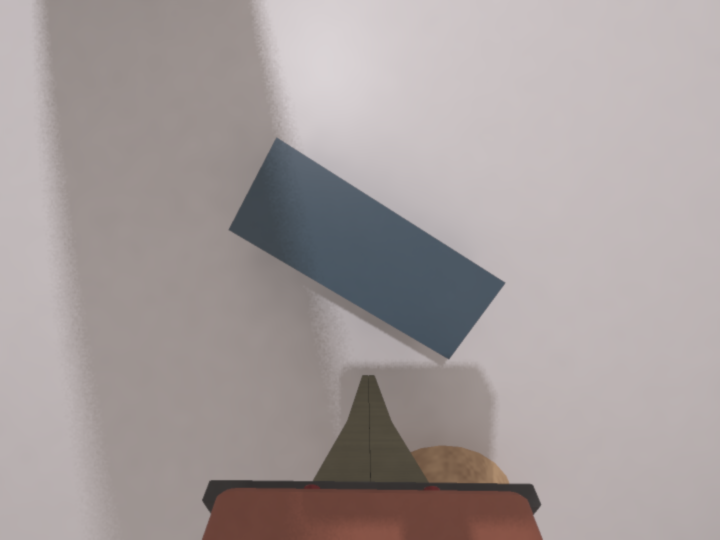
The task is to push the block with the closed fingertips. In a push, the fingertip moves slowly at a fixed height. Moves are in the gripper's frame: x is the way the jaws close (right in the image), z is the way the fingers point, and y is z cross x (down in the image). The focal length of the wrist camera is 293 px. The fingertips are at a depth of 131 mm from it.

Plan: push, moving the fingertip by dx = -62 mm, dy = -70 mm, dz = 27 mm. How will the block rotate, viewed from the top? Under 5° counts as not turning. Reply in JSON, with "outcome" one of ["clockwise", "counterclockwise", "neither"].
{"outcome": "neither"}

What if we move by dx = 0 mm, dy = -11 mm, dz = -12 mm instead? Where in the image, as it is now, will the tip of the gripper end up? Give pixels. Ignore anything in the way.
(369, 387)

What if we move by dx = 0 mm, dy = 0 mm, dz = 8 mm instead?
(368, 363)
